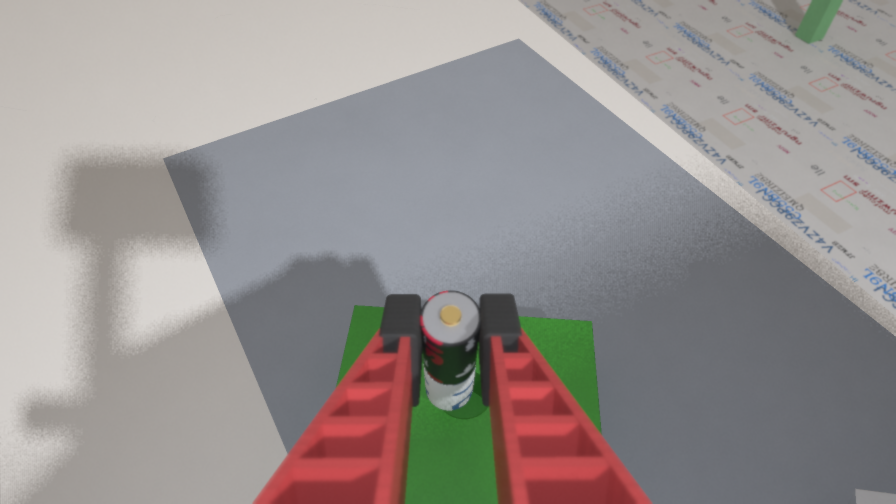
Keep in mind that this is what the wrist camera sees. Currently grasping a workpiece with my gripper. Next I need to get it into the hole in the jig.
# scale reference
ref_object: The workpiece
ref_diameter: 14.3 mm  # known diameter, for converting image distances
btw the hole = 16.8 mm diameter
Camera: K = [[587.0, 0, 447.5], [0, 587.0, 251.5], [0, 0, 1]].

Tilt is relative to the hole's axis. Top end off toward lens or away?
toward
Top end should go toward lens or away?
away
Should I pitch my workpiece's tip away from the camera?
No.
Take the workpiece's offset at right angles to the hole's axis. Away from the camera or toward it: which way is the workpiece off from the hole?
toward
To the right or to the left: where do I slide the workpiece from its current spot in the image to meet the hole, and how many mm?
To the right, 4.6 mm
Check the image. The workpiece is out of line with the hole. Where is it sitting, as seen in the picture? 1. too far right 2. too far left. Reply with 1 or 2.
2
